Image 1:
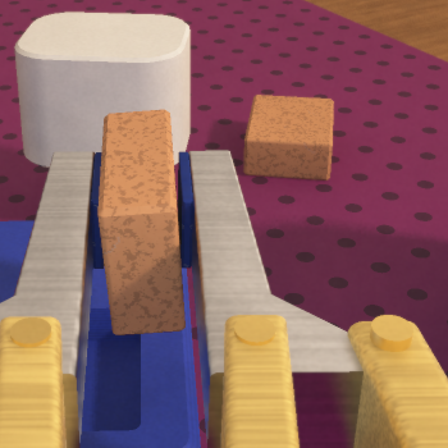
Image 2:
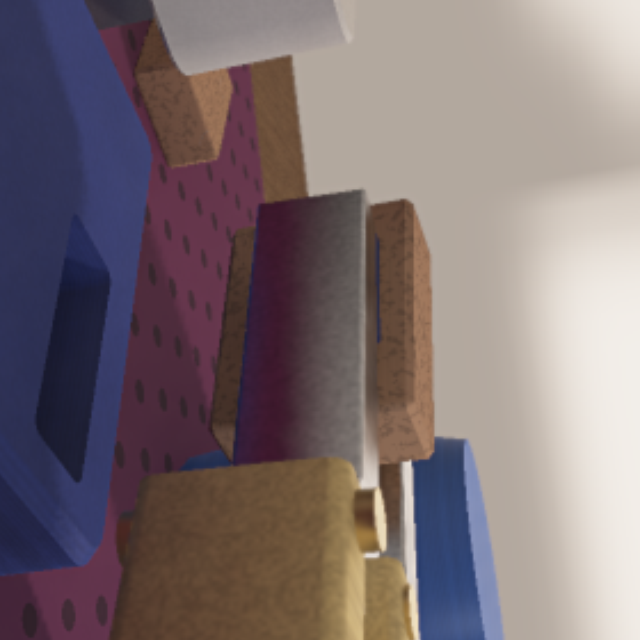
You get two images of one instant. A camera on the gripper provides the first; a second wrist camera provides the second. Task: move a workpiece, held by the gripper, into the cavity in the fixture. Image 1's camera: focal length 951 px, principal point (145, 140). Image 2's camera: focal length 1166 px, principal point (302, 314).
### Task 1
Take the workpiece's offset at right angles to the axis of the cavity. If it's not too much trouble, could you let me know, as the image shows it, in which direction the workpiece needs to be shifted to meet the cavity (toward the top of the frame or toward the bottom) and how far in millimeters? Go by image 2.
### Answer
Toward the top of the frame, 3.6 mm
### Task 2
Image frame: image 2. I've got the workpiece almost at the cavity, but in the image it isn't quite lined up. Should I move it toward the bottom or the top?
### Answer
top
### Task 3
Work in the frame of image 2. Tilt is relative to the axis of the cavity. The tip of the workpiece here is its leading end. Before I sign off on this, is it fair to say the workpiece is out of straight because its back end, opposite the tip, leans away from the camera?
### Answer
No
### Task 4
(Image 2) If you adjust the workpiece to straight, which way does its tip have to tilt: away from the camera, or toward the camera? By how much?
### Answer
Toward the camera, 4.4 degrees
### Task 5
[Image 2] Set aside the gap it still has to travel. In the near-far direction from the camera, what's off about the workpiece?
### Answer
It's too far from the camera.
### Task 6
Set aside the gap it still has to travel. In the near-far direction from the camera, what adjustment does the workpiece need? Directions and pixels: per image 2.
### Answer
Move it nearer the camera.
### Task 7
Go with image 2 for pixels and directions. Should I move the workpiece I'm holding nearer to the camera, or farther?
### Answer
I should move it nearer.
